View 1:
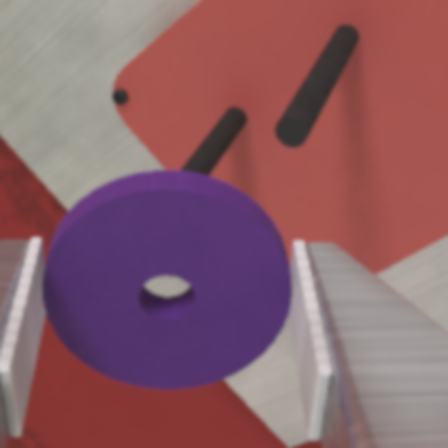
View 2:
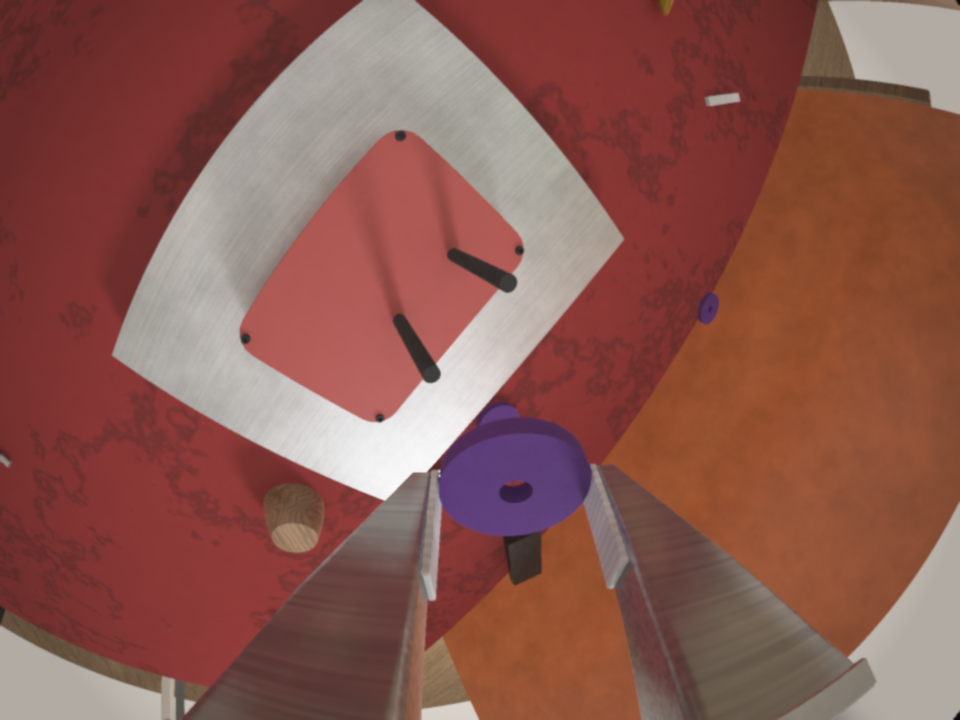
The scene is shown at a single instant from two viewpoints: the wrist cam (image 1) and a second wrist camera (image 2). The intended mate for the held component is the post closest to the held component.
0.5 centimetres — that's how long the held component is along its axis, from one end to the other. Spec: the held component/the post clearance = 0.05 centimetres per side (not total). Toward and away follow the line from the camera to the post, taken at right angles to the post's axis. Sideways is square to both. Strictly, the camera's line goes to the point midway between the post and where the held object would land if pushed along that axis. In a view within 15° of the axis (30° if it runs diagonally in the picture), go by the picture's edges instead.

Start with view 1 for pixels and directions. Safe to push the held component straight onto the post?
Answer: Not yet. Tilt the held component's tail end 21° to the left, pivoting on its leading end. Shift the held component 4.5 mm to the right and 1.1 mm toward the bottom of the picture. Then guide it straight on.
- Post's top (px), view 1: [291, 132]
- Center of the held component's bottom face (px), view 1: [167, 275]
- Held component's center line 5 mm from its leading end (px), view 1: [166, 297]
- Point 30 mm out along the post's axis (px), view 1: [241, 216]
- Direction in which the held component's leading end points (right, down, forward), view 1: [0.01, -0.51, 0.86]
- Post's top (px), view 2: [431, 374]
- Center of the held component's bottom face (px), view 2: [513, 474]
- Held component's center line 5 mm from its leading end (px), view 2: [515, 491]
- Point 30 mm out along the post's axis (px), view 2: [464, 428]
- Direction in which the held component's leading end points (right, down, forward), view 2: [-0.01, -0.46, 0.89]
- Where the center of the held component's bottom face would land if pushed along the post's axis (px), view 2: [445, 375]
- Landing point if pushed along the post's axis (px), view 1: [267, 122]

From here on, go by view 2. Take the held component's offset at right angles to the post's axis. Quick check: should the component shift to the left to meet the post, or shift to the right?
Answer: It should shift to the left.

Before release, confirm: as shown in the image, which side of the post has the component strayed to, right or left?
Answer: Right
